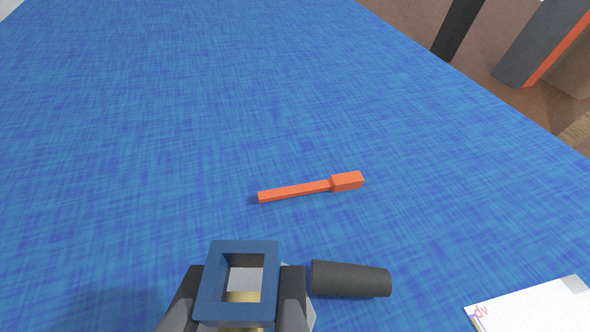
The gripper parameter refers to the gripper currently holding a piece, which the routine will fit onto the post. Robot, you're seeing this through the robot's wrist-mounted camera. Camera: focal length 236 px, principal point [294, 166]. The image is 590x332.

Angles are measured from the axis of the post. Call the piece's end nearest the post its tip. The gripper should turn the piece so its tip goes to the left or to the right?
So the tip goes to the left.

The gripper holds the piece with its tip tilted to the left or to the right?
The tip is tilted to the right.

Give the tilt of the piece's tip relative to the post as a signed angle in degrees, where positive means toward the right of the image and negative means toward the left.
+3°

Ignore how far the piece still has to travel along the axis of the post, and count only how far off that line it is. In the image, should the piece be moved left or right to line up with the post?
Left

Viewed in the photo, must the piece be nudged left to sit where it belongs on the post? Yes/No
Yes

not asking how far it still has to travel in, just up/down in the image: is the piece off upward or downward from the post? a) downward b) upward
b
